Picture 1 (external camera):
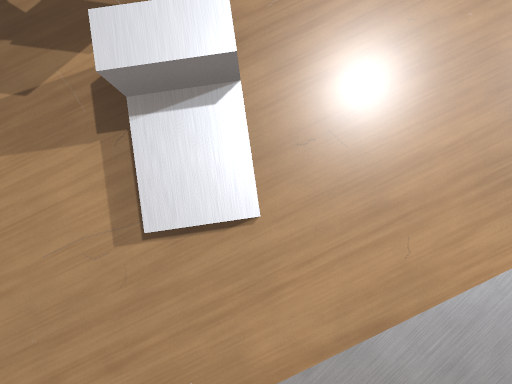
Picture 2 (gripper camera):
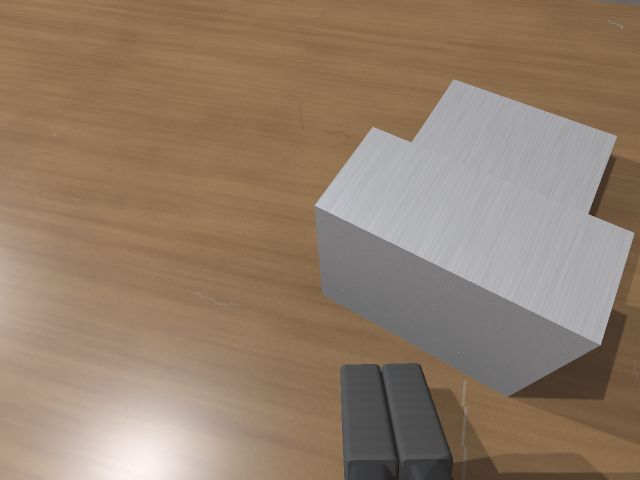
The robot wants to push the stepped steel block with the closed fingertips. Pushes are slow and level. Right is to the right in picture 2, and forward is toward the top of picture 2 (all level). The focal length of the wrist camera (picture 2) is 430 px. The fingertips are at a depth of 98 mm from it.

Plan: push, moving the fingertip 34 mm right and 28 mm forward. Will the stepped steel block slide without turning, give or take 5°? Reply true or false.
false

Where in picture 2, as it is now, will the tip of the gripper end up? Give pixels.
(506, 279)

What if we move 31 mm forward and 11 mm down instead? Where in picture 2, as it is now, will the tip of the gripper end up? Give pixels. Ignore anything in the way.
(369, 288)
